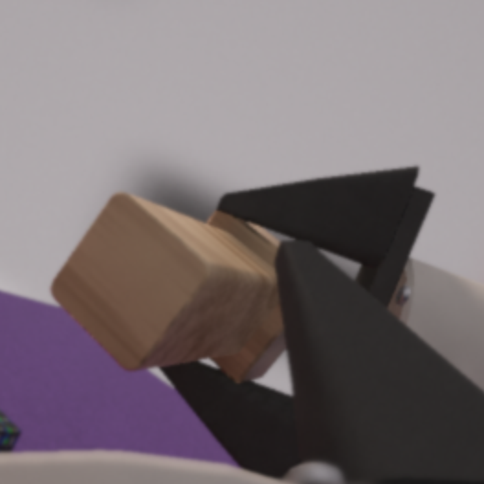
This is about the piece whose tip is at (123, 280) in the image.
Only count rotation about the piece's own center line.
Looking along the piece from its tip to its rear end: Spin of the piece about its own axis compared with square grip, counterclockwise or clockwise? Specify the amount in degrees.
clockwise, 17°

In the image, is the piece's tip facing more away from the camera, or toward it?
toward
